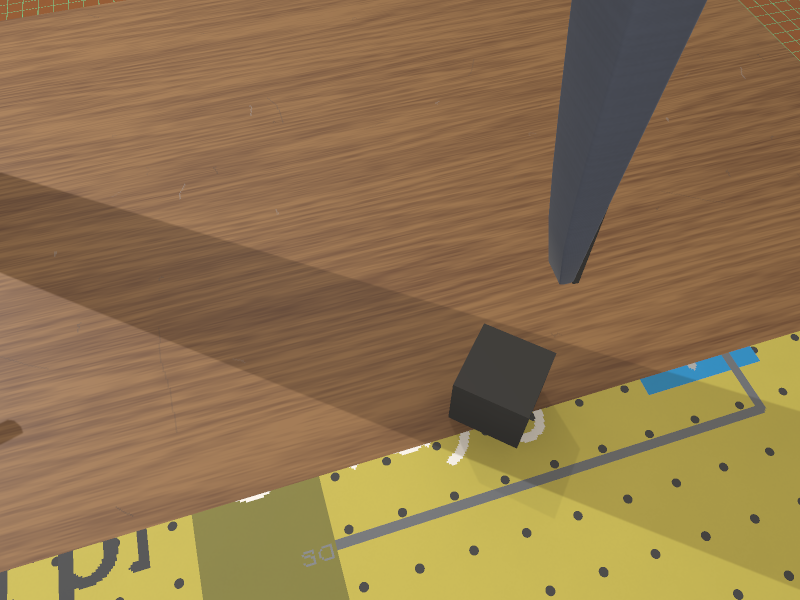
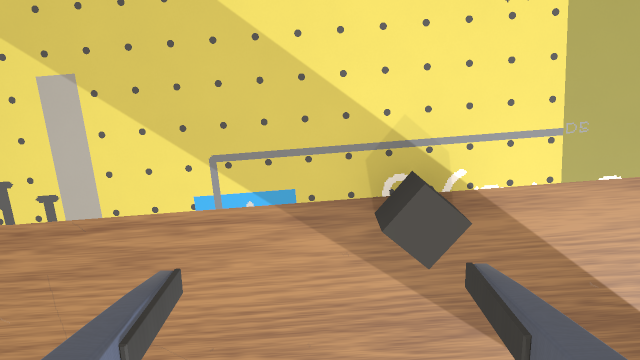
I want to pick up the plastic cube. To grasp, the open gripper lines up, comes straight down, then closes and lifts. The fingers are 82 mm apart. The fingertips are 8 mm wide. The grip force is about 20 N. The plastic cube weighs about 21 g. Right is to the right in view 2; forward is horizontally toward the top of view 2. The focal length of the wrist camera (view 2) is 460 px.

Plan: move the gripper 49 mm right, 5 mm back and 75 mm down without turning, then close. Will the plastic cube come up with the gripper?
Yes.

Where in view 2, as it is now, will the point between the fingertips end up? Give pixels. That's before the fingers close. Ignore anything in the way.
(431, 216)

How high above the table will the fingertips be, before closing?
23 mm

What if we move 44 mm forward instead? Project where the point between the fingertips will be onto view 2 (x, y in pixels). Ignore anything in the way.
(323, 127)

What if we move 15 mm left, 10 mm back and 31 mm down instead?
(281, 267)

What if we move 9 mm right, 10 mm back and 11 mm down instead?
(351, 290)

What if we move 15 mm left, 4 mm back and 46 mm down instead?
(283, 237)
